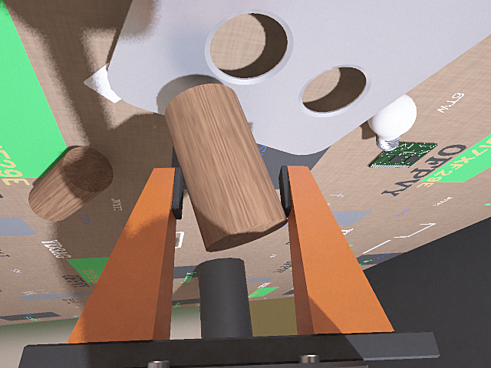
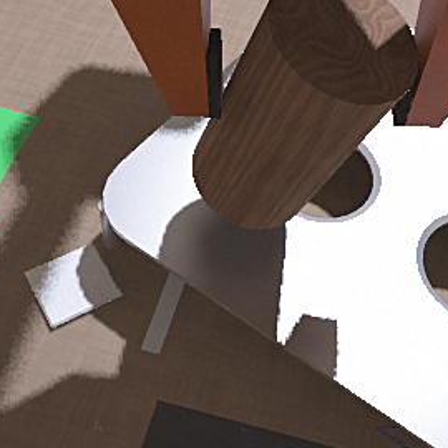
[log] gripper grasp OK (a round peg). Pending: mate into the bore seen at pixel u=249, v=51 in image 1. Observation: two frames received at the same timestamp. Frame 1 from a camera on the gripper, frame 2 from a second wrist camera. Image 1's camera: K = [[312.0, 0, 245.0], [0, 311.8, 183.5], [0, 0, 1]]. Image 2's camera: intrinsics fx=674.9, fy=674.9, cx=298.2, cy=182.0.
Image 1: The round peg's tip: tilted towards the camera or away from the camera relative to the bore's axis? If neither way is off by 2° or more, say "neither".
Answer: Towards

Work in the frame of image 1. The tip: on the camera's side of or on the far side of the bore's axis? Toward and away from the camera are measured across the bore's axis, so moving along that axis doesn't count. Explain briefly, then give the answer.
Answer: Image 1: tip at (202,109), bore at (249,51)
Image 2: tip at (251,173), bore at (321,171)
Let g be the gap along the axis, d the offset away from image 1's camera, and s the offset to the right in image 1
s ≈ -20.4 mm
In image 1 it looks 16.5 mm out along the axis: 0.65 g + 0.76 d + 0.1 s = 16.5
In image 2 it looks -5.2 mm out along the axis: 0.63 g - 0.74 d + 0.25 s = -5.2
Solving: g = 14.2 mm, d = 12.2 mm
Answer: Far side

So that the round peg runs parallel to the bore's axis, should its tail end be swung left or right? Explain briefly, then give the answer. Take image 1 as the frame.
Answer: Tip at (202,109)
50 mm back along its center line: (245,231)
If it were straight, that would be at (211,233)
The difference has a component of 33.5 px right
At about 3.11 px/mm, that's 33.5 / 3.11 = 10.8 mm
Its tail end leans asin(10.8 / 50) = 12° that way, so its tip points left
Answer: Left

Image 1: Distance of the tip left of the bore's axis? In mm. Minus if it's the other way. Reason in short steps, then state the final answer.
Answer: Tip at (202,109), bore at (249,51)
Gap along the axis ≈ 14.1 mm
Pushed straight in, it lands at (200,82)
Its miss has a component of 52.6 px left
Scale that way ≈ 2.58 px/mm
Offset = 52.6 / 2.58 = 20.4 mm
Answer: 20.4
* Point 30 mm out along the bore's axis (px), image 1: (260,114)
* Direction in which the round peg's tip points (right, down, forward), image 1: [-0.34, -0.89, 0.31]
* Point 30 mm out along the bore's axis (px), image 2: (344,93)
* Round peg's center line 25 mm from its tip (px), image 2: (290,116)
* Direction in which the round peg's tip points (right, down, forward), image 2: [-0.37, 0.45, 0.81]
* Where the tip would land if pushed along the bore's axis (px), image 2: (245,206)

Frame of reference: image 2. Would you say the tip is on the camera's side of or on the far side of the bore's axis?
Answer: Camera's side

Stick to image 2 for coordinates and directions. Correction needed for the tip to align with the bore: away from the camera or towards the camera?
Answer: Away
